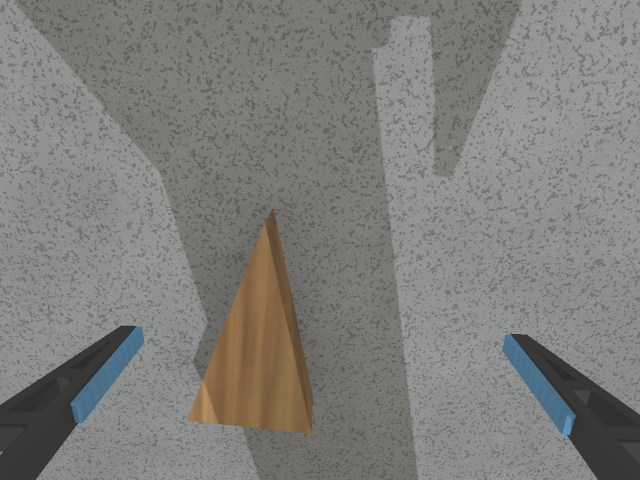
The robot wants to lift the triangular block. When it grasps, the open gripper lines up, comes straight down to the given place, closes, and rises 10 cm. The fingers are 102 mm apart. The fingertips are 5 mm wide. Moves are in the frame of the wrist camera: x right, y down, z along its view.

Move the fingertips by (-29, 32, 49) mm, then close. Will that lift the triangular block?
No.
